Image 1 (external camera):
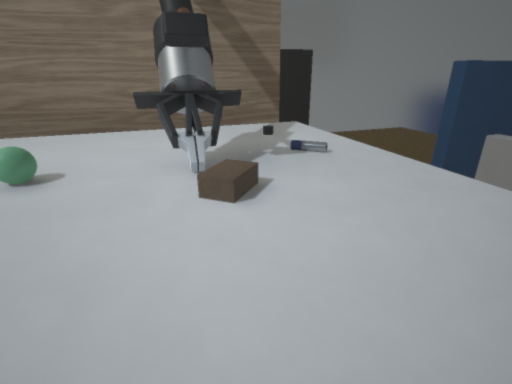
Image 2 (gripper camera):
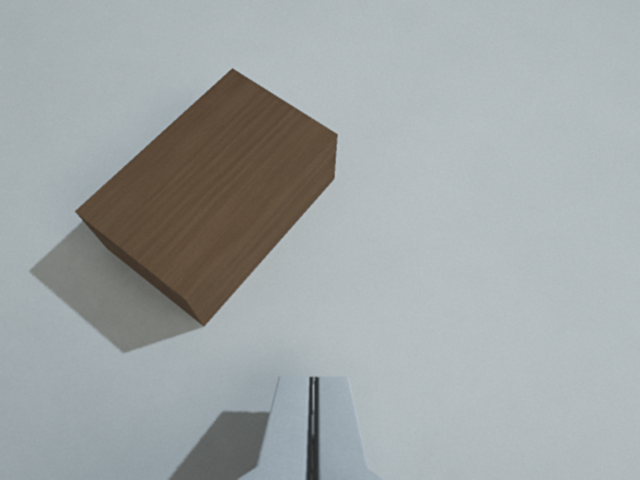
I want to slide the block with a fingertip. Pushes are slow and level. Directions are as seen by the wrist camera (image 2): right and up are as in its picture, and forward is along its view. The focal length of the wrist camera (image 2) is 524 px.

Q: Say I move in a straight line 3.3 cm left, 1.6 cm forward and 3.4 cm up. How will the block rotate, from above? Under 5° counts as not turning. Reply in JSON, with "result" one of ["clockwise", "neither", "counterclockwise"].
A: {"result": "clockwise"}
